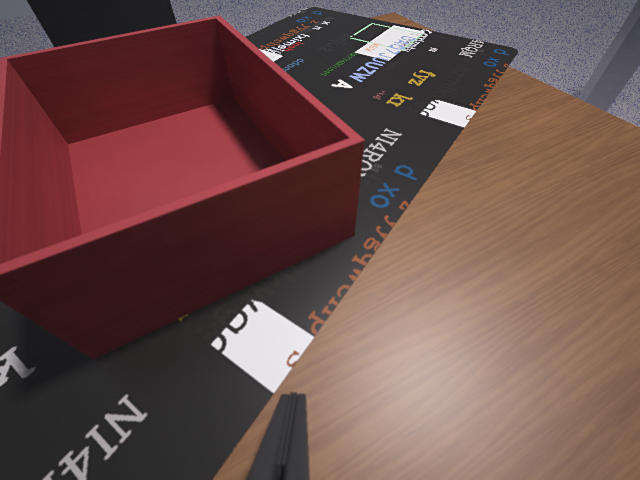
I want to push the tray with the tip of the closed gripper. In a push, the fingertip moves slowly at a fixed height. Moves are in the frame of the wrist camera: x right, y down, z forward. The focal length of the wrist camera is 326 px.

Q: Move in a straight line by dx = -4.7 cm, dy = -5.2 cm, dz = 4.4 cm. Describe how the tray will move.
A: It slides along with almost no turn.

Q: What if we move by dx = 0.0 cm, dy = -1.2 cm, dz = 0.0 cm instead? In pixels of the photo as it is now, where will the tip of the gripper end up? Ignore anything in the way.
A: (293, 369)

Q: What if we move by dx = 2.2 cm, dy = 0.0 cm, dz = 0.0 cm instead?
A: (359, 406)
